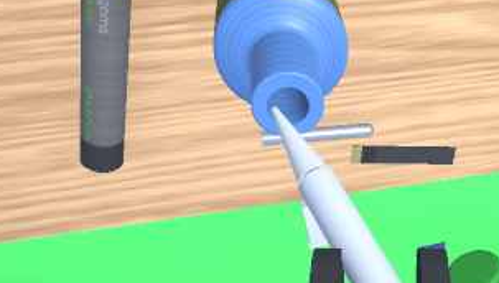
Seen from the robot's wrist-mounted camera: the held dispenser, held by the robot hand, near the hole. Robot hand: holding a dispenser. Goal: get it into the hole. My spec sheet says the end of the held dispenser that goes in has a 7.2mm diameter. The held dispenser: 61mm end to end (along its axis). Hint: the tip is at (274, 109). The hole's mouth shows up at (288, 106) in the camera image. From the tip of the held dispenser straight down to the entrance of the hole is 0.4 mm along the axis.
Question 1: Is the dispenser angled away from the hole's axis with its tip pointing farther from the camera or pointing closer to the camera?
closer
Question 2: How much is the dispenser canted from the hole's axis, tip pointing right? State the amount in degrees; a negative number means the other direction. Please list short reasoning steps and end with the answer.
Tip at (274, 109)
30 mm back along its center line: (331, 207)
If it were straight, that would be at (280, 190)
The difference has a component of 50.5 px right
At about 5.29 px/mm, that's 50.5 / 5.29 = 9.5 mm
Its back end leans asin(9.5 / 30) = 18° that way, so its tip points left
Final answer: -18
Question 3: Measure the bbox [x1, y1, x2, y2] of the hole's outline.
[266, 87, 309, 124]
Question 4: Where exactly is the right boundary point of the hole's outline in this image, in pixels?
(309, 104)
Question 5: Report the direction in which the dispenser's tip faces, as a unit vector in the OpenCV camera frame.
[-0.46, -0.72, 0.52]
